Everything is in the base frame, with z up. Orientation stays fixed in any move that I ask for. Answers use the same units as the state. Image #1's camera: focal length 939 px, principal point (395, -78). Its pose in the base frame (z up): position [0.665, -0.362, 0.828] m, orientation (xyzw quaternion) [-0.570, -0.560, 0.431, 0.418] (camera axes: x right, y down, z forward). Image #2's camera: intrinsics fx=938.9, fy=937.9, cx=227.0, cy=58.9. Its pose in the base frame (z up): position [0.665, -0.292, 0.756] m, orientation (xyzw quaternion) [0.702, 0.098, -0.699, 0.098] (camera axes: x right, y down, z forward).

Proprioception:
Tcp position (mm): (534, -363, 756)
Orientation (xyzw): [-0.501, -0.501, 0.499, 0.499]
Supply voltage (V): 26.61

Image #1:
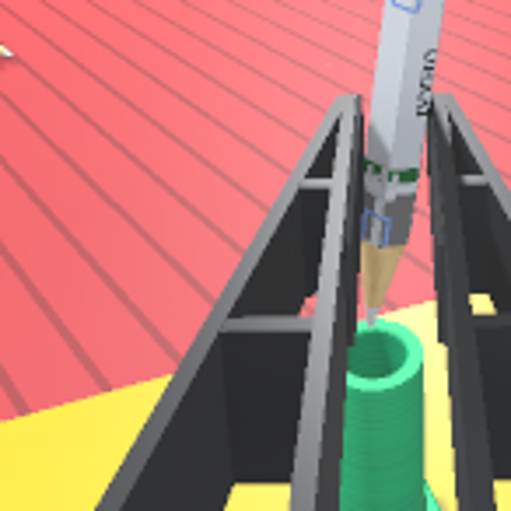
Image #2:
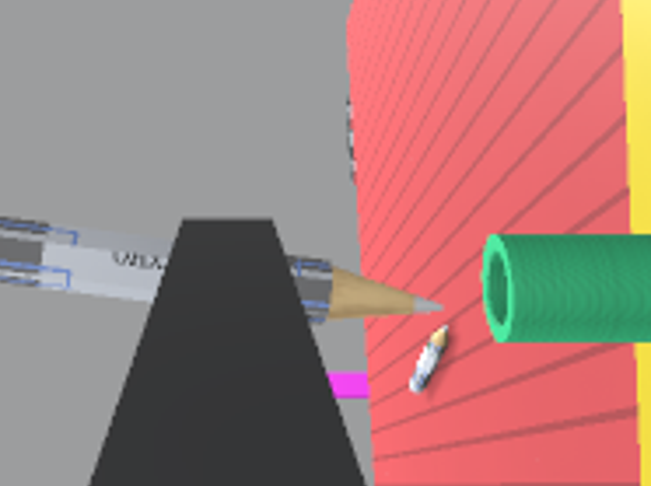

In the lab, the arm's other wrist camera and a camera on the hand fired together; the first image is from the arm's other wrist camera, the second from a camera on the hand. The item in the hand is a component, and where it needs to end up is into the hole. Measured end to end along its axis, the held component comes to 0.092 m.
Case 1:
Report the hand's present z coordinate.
756 mm
